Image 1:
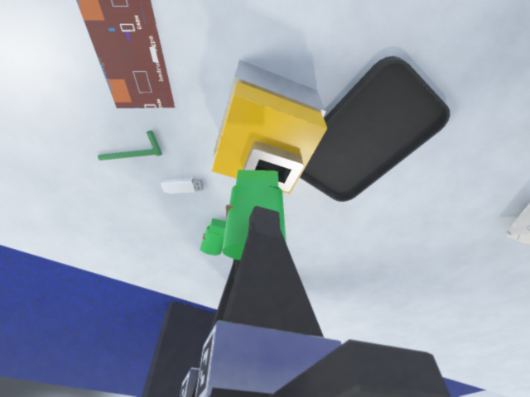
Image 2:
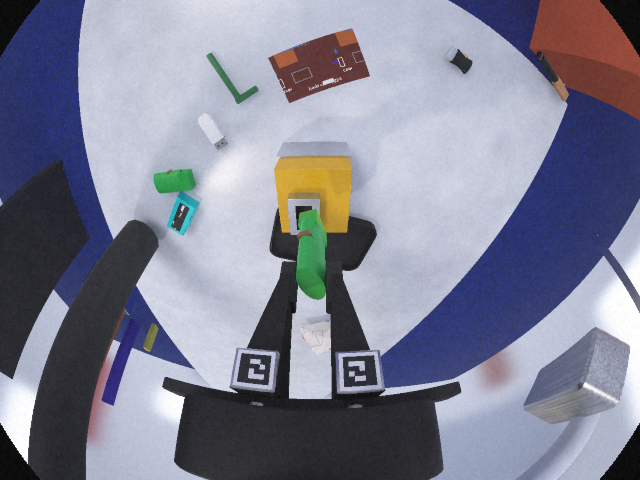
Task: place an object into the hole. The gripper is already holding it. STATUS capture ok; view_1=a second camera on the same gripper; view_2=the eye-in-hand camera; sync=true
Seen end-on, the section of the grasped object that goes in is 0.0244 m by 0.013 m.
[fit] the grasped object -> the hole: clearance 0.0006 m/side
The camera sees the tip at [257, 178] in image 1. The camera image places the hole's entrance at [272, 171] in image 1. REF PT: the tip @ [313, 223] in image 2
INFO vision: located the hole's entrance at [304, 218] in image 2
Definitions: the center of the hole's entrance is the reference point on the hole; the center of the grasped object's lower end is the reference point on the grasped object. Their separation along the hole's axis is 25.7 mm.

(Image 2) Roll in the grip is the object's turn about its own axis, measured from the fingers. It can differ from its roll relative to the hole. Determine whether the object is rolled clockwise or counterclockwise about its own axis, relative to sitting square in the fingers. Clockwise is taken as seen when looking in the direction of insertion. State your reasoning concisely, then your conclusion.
Across its tip, its midline runs from [305, 225] to [321, 220]
Square in the fingers, that would run from [305, 223] to [321, 222]
So it's rolled about 17° counterclockwise
So: Counterclockwise

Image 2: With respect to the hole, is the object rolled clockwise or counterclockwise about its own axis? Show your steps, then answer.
Across its tip, its midline runs from [305, 225] to [321, 220]
Matched to the hole, that would run from [305, 223] to [321, 222]
So it's rolled about 17° counterclockwise
So: Counterclockwise

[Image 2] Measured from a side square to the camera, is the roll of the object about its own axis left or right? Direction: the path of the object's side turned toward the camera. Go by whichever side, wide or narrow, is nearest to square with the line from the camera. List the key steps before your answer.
Across its tip, its midline runs from [305, 225] to [321, 220]
Square to the camera, that would run from [305, 222] to [321, 223]
So it's rolled about 20° left
So: Left

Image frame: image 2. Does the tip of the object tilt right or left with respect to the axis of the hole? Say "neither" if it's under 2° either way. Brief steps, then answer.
Tip at [313, 223]
50 mm back along its center line: [311, 274]
If it were straight, that would be at [311, 274]
The difference has a component of 0.0 px right
At about 1.71 px/mm, that's 0.0 / 1.71 = 0.0 mm
Its tail end leans asin(0.0 / 50) = 0° that way
So: neither

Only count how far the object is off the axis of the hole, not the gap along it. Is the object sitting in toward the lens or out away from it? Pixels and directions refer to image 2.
in

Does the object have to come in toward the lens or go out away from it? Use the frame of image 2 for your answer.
out

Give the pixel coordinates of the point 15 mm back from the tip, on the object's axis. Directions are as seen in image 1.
[256, 193]

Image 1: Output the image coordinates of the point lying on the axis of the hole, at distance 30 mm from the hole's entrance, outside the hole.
[273, 198]

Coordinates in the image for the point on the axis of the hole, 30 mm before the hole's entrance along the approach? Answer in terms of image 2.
[302, 241]

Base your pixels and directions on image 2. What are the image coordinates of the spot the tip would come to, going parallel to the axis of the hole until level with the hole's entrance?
[314, 204]

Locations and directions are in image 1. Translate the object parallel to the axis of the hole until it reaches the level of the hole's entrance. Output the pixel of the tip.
[258, 156]
